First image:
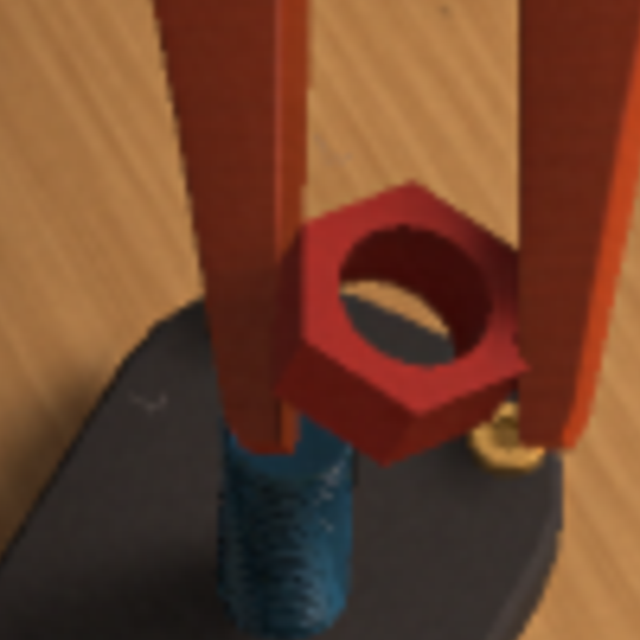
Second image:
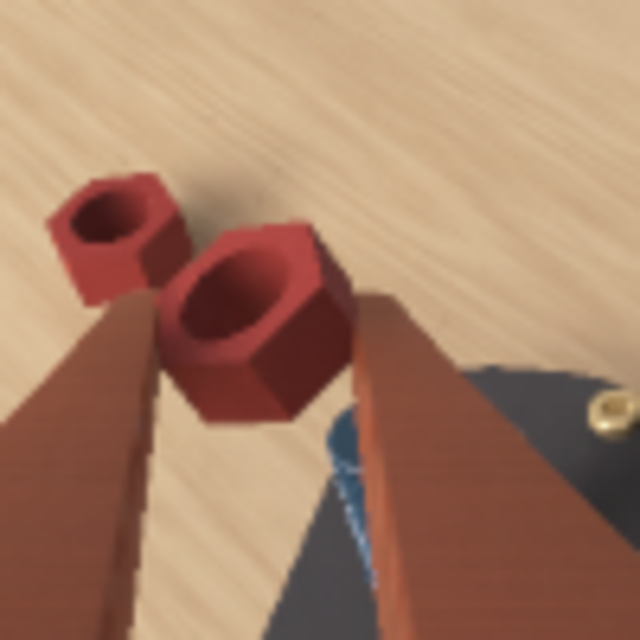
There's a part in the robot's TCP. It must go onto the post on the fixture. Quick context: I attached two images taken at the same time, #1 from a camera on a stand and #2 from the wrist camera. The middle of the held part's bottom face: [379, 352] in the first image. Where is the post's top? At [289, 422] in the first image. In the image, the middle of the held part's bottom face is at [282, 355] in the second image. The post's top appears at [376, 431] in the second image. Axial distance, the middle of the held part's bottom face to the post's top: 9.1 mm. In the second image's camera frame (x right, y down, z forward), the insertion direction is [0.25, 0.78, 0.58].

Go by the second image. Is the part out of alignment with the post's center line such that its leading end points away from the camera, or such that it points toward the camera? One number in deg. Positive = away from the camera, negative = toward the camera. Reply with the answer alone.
-3.0
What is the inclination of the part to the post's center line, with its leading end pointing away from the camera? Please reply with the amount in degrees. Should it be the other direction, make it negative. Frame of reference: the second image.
-3.0
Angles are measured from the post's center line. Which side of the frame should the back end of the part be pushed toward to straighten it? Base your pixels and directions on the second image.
Right
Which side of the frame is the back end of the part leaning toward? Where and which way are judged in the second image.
Left
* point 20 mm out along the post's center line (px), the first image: [297, 240]
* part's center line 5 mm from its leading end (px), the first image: [405, 310]
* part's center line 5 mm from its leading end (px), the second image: [247, 309]
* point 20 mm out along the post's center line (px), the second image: [313, 227]
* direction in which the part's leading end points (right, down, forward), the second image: [0.49, 0.70, 0.52]
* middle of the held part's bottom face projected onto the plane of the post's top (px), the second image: [311, 442]
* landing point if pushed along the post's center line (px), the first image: [374, 432]
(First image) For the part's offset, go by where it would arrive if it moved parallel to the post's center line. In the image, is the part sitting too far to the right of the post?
Yes
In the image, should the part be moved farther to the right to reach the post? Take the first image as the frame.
No
